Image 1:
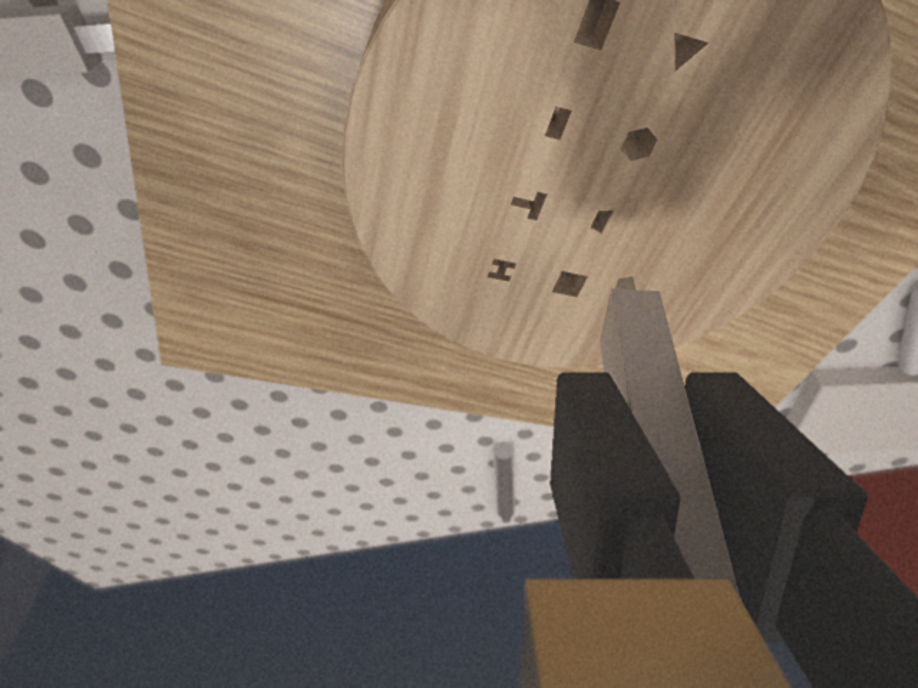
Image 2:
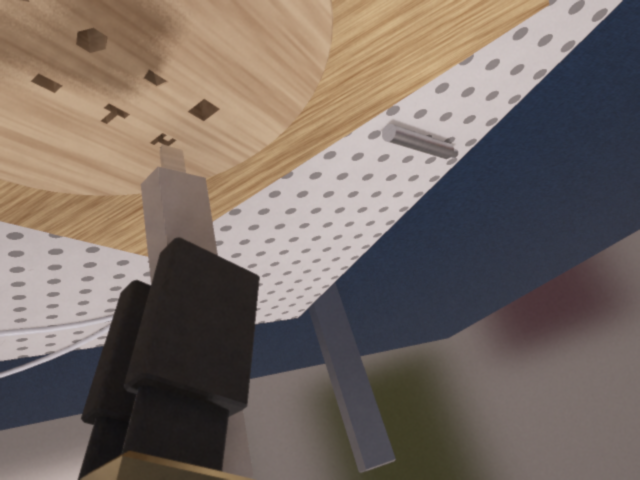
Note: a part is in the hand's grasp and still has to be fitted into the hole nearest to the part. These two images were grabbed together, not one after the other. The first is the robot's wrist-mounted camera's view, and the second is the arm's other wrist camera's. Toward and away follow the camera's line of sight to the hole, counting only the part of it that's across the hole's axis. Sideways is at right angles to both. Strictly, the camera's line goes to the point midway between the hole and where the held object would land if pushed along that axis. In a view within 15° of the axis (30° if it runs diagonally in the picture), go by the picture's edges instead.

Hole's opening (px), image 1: (601, 221)
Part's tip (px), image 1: (622, 287)
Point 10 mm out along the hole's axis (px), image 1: (610, 250)
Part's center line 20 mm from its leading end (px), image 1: (638, 369)
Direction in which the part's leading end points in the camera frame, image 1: [0.09, -0.69, 0.72]
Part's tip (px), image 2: (169, 149)
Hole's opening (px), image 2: (154, 79)
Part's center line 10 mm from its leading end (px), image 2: (174, 189)
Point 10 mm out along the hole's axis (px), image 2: (161, 111)
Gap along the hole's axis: 21 mm
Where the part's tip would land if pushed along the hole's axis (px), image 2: (154, 79)
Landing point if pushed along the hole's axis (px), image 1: (600, 220)
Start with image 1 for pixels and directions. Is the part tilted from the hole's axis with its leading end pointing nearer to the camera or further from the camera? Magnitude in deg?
3.0° further
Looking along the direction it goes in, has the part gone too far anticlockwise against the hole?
Yes
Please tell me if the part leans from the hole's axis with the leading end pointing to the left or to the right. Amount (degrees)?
4.5° right
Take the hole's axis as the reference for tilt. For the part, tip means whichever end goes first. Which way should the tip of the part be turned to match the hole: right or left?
Left
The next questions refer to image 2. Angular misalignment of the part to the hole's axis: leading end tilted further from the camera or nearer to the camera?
Nearer
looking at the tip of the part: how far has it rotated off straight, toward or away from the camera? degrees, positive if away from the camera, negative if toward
-3.8°
